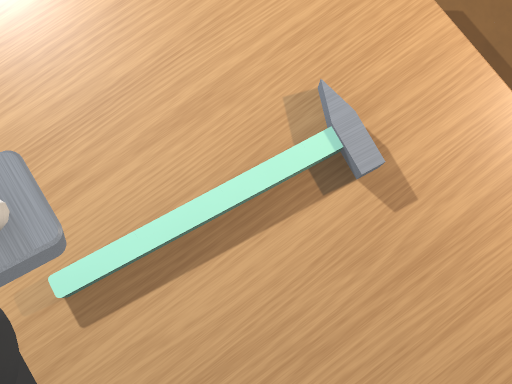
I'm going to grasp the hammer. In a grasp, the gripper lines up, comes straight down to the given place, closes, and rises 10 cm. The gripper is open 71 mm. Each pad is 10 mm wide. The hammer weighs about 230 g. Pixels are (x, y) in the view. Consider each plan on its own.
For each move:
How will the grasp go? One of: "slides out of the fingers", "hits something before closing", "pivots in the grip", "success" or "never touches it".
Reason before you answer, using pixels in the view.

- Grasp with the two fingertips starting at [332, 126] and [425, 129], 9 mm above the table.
Way in: a finger hits the hammer at [334, 127].
Answer: hits something before closing

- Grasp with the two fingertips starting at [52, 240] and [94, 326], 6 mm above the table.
Way in: clear.
The fingers overlap it by 10 mm from their tips.
Width at the pads: 17 mm
Once gripped, the pads press on it head-on.
Weight: about 230 g
Center of mass: [325, 147], 211 mm horizontally from the middle of where it's gripped
That's more twist than the pads can resist.
Answer: pivots in the grip

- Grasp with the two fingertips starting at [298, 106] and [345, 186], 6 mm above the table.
Way in: clear.
The fingers overlap it by 9 mm from their tips.
Width at the pads: 17 mm
Once gripped, the pads press on it head-on.
Weight: about 230 g
Center of mass: [325, 147], 3 mm horizontally from the middle of where it's gripped
The pads can hold that.
Answer: success
